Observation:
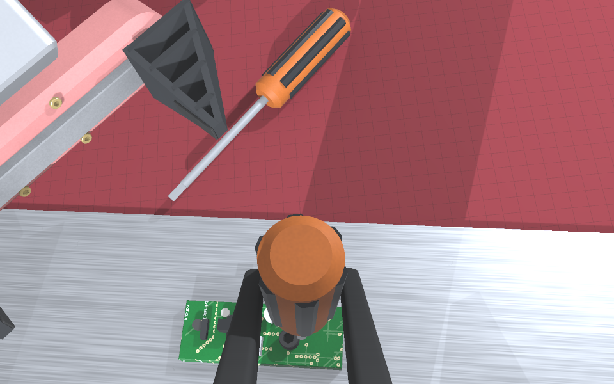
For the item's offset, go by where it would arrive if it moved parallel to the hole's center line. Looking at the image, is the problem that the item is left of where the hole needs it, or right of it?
It's right of it.
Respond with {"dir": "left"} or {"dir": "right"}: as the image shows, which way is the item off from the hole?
{"dir": "right"}
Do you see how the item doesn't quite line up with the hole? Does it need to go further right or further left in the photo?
It needs to go further left.
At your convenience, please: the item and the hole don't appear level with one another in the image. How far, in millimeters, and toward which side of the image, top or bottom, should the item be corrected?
Toward the top, 3 mm
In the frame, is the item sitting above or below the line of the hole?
Below
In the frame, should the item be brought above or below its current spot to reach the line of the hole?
Above
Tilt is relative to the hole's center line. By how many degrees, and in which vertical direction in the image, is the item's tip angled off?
3° up
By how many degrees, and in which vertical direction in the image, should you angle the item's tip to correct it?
3° down
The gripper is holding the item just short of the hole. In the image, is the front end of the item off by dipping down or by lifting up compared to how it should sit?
up
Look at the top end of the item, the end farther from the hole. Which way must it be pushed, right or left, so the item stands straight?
Left
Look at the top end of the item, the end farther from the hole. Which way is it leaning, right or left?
Right
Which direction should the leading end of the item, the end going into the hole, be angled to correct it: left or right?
right
